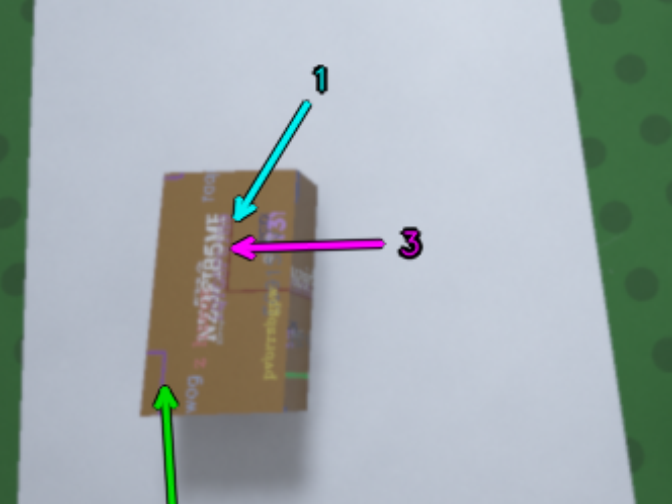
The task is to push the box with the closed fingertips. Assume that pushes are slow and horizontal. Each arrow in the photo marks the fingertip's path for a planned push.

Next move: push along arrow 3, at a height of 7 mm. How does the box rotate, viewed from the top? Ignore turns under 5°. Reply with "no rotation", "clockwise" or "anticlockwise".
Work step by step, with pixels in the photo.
The push goes from (380, 243) to (235, 248).
In the photo, it goes mostly left.
The center of mass is at (235, 292). Projected to the push's height, it's at (241, 294).
The push's line passes above the center of mass.
Pushing left, above the center of mass, turns it counterclockwise.
Answer: anticlockwise
